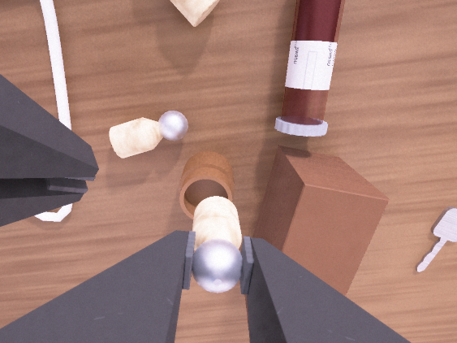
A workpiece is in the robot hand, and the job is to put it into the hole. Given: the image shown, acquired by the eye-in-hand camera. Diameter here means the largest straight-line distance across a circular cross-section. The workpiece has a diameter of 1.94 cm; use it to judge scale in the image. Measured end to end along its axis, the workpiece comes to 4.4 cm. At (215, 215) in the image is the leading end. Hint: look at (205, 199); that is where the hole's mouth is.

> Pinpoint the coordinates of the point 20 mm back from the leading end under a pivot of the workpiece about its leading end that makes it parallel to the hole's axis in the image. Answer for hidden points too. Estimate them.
(215, 241)

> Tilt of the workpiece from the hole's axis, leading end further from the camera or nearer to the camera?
Further

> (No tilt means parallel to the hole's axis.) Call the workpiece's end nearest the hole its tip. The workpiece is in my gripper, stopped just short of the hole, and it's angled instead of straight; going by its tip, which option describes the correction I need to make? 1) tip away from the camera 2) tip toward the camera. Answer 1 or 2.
2

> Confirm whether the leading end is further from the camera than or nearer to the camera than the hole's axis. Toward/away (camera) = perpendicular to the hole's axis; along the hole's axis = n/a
Nearer

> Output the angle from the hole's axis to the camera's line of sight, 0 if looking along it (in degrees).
27

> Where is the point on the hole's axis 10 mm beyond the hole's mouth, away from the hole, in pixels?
(205, 208)

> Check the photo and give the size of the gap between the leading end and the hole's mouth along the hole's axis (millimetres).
28.8

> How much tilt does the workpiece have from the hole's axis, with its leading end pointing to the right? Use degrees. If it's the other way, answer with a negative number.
-1

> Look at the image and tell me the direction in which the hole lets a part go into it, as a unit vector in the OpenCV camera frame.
[0.00, -0.37, 0.93]

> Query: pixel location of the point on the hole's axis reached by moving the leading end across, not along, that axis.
(203, 228)

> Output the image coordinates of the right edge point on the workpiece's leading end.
(236, 216)

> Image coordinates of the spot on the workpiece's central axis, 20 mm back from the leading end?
(216, 240)

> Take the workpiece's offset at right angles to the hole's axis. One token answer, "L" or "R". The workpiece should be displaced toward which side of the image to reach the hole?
L

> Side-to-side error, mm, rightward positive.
5.3 mm

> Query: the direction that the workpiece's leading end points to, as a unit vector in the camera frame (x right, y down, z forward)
[-0.03, -0.34, 0.94]

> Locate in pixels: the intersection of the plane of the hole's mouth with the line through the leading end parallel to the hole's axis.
(216, 189)
